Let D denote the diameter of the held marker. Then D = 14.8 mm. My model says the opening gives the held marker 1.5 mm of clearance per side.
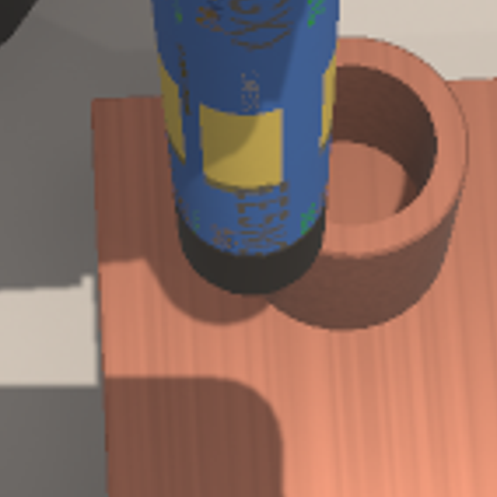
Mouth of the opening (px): (351, 144)
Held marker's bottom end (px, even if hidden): (251, 228)
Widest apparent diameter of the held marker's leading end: 127 px
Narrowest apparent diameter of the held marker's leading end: 119 px
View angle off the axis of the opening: 21.4°
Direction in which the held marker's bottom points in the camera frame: [0.01, 0.25, 0.97]
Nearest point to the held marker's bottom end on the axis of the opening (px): (353, 127)
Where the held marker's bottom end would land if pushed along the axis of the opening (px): (251, 243)
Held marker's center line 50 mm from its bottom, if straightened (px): (253, 22)

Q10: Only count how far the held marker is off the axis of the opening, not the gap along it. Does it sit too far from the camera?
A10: No.

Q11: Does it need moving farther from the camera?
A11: Yes.

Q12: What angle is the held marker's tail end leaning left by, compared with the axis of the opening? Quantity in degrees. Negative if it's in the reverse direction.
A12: 0.6
